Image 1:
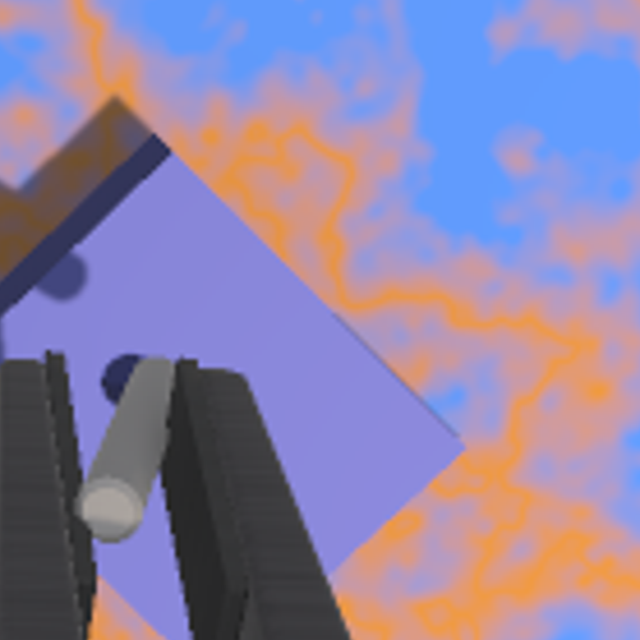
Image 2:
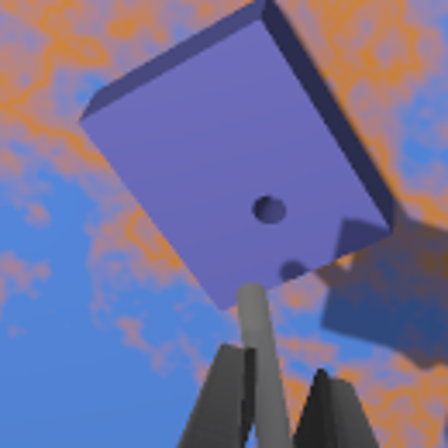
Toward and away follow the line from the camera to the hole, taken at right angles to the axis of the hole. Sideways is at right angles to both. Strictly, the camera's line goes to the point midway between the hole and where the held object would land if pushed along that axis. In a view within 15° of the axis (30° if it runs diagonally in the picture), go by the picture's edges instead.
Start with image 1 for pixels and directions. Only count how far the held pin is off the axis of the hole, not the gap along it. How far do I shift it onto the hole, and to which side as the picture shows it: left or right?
2 mm to the left
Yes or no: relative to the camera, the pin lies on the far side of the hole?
No
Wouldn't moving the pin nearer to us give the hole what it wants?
No
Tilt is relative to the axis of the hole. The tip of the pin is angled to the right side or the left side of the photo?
It is angled to the right side.
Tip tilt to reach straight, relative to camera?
9° toward the camera.
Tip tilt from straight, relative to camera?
9° away from the camera.
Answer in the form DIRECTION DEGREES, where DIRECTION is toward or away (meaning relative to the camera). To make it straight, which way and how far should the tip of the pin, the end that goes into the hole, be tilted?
toward 9
